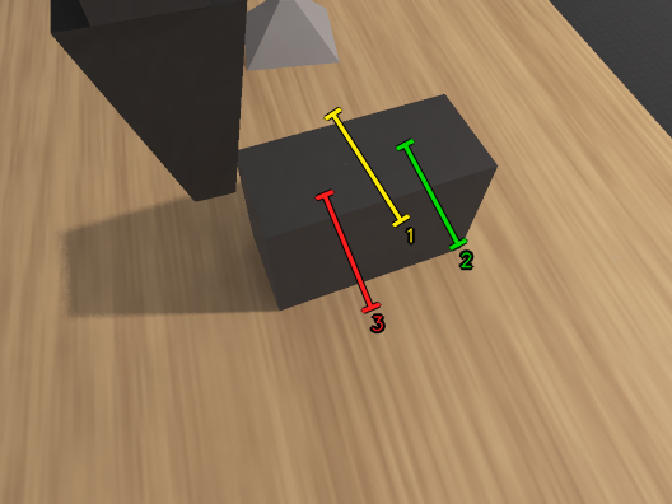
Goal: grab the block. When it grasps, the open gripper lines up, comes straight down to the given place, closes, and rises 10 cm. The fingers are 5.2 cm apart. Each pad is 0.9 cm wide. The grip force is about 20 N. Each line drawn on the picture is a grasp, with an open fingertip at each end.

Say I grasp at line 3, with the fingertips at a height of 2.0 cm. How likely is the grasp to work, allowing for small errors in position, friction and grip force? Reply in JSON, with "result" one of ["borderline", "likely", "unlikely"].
{"result": "unlikely"}
